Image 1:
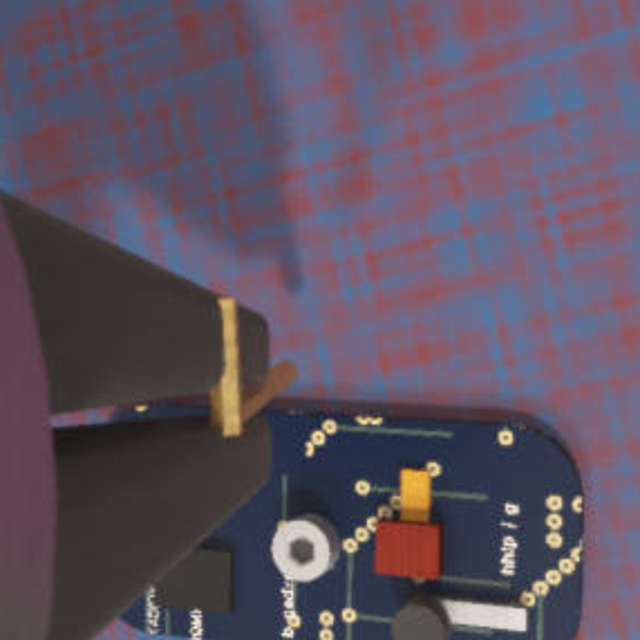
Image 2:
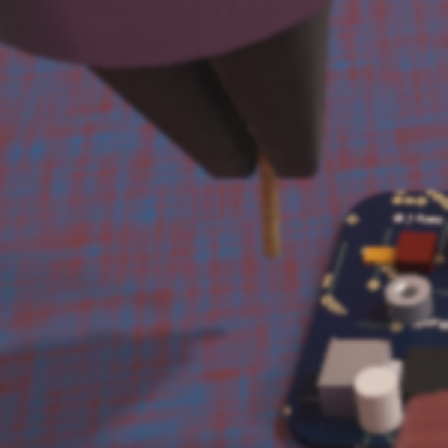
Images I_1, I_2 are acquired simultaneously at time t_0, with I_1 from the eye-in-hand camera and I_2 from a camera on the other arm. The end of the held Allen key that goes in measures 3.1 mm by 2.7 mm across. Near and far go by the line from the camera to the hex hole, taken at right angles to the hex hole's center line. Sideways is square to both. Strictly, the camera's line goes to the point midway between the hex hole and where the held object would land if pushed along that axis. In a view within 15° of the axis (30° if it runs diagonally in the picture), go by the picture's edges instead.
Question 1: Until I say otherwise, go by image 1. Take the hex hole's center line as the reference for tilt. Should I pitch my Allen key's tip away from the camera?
No.

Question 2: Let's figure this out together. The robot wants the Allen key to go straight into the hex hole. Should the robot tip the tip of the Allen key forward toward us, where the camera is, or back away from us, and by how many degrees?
Forward toward us, 6 degrees.

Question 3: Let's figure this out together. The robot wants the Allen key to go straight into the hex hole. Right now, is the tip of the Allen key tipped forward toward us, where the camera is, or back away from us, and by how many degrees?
Back away from us, 6 degrees.

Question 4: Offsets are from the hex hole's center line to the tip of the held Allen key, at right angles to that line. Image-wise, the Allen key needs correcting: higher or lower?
Lower

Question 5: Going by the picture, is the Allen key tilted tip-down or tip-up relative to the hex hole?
tip-up

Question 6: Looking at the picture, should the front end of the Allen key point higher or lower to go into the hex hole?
lower

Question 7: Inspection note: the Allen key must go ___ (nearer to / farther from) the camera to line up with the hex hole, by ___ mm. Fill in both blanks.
Farther from, 9.4 mm

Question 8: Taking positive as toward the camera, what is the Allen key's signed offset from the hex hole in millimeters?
+9.4 mm
